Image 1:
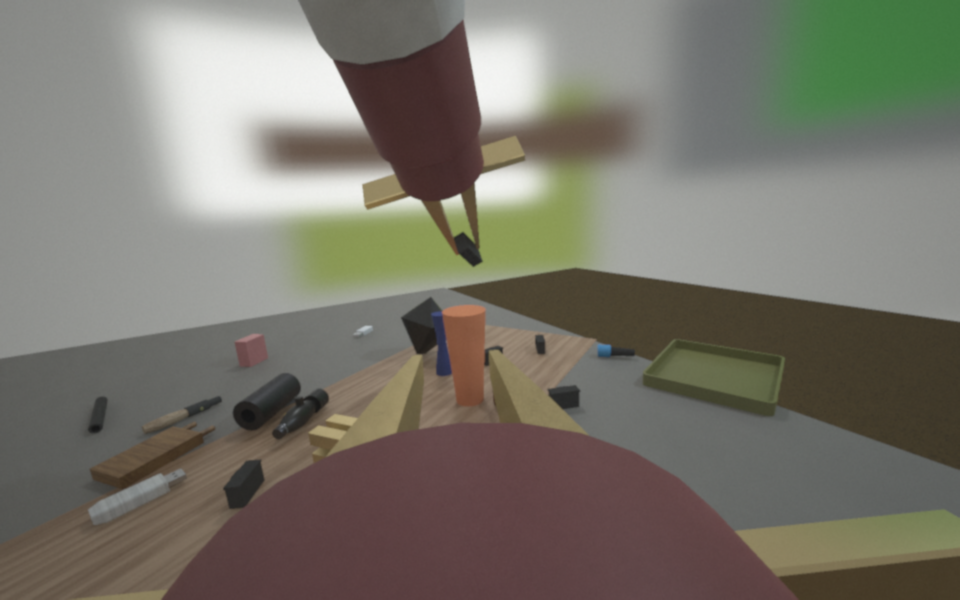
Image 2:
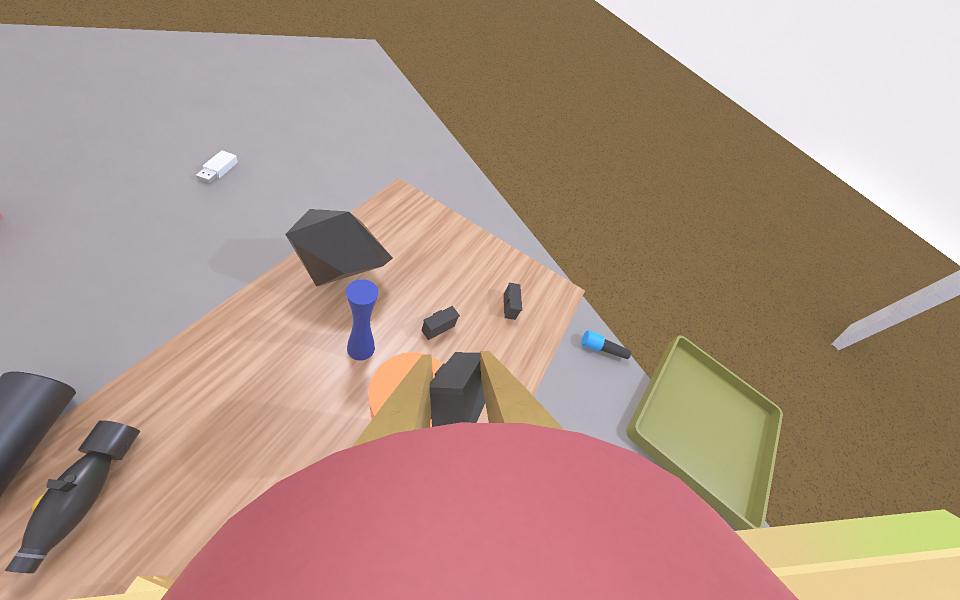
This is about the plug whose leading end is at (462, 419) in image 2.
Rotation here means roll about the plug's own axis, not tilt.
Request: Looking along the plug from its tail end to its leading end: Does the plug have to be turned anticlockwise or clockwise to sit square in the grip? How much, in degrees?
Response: 18° anticlockwise
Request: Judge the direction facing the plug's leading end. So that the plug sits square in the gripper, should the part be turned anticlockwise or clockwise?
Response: clockwise
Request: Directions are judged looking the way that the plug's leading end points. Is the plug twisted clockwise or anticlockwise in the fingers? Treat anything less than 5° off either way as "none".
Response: clockwise
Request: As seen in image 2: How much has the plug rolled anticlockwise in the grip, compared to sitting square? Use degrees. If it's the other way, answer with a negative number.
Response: -18
